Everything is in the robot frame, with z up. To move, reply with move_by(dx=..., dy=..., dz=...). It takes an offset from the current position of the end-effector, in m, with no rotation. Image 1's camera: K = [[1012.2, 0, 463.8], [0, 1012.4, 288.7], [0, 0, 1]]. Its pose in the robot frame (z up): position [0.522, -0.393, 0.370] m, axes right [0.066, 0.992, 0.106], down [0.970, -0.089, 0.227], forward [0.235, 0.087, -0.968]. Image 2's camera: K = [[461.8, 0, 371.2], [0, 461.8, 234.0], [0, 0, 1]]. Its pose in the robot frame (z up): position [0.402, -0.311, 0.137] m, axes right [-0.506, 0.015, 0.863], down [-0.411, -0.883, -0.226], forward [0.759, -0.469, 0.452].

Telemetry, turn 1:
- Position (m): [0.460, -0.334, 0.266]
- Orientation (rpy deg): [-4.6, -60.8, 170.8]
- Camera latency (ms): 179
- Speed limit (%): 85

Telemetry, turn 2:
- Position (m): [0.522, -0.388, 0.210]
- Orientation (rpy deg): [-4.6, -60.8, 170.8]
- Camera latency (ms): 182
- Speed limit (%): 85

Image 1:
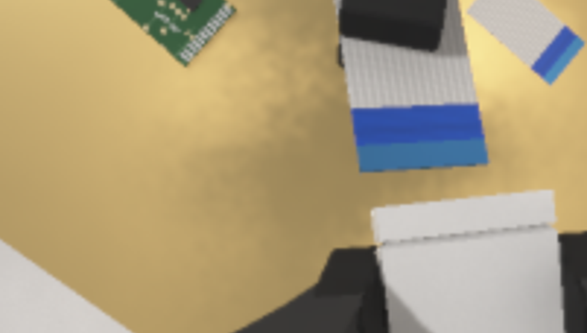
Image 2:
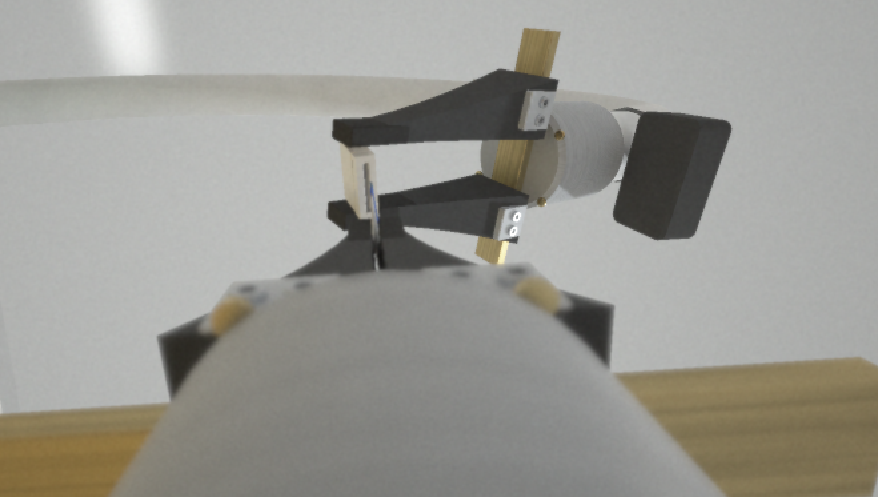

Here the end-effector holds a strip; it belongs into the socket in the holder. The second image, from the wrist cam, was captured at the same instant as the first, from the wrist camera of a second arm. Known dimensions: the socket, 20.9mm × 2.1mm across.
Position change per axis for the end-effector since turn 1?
[0.062, -0.054, -0.056]
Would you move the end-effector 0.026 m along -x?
move_by(dx=-0.026, dy=0.000, dz=0.000)
